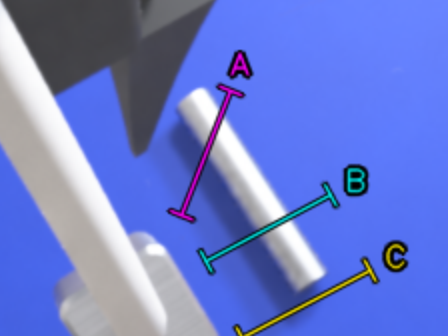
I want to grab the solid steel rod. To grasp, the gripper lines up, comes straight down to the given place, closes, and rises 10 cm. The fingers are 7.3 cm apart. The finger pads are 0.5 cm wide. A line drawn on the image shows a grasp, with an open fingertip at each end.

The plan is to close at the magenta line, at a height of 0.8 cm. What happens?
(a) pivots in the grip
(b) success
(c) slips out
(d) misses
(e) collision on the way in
a
